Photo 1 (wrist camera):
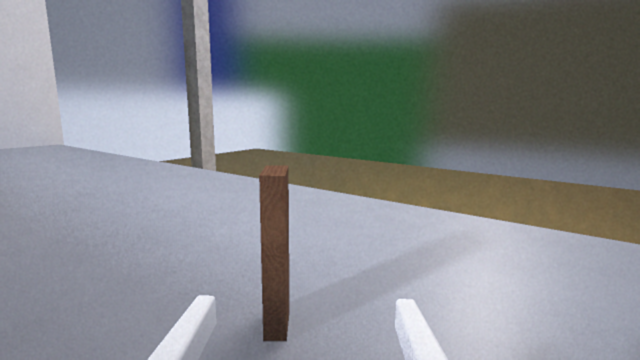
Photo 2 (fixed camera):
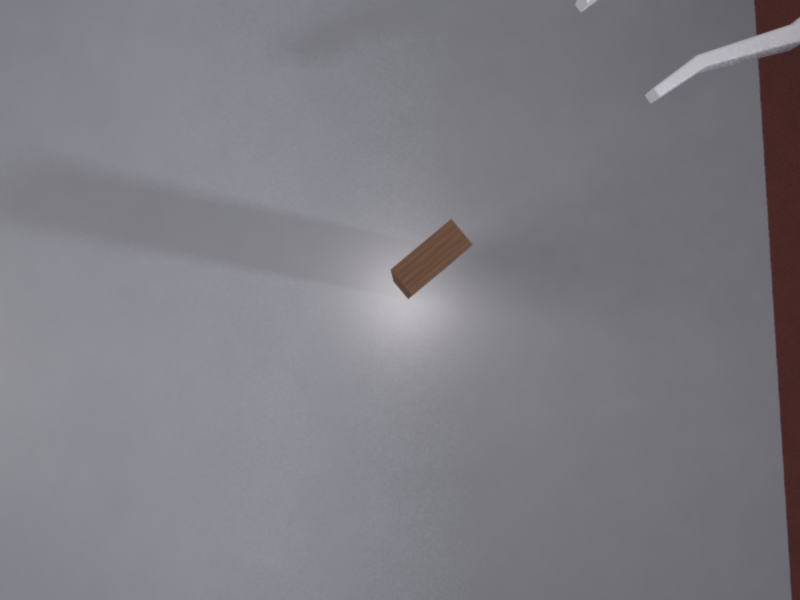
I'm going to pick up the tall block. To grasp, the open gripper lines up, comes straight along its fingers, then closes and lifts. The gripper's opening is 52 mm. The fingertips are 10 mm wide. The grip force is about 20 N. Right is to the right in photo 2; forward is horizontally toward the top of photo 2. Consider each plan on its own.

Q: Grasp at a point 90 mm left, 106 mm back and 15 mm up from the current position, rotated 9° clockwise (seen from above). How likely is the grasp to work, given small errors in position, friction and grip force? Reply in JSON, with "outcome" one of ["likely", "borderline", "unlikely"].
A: {"outcome": "likely"}

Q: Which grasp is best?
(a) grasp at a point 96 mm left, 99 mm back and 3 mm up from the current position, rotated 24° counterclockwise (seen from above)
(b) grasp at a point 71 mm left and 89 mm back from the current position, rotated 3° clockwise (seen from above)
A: (a)

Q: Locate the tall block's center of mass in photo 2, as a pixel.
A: (425, 266)
